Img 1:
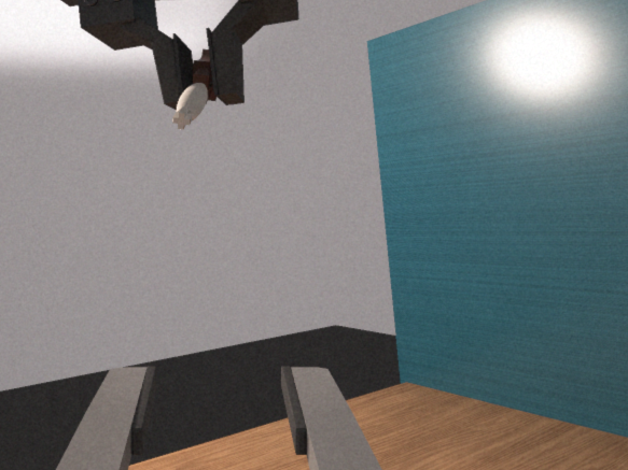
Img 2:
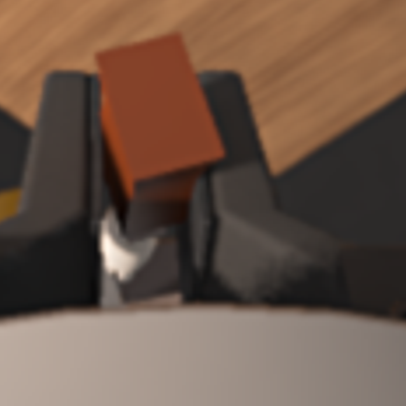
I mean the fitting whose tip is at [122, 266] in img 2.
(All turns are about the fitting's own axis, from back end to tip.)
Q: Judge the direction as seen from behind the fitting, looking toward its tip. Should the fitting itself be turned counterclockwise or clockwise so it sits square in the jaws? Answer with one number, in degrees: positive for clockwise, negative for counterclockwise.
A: 16
